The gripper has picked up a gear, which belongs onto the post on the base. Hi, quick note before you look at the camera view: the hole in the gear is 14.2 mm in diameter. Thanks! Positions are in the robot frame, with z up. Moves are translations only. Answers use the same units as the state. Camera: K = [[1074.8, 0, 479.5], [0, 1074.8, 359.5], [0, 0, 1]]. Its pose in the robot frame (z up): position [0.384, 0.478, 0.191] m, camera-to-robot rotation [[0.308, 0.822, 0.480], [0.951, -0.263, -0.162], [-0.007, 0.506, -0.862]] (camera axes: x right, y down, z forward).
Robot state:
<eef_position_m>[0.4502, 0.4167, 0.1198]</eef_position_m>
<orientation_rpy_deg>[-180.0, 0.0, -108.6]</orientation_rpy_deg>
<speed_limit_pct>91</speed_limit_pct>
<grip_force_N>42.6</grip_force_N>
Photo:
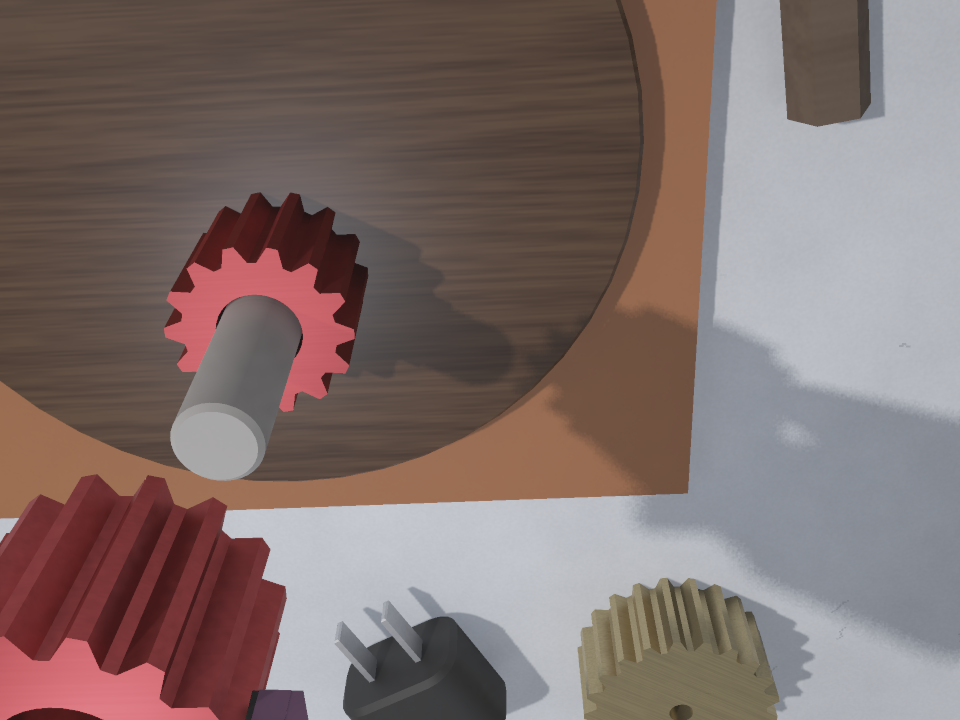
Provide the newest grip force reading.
42.6 N
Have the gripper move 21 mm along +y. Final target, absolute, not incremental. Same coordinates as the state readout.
[0.4502, 0.4377, 0.1198]
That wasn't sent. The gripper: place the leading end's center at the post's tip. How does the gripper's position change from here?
[0.0040, -0.0011, -0.0331]
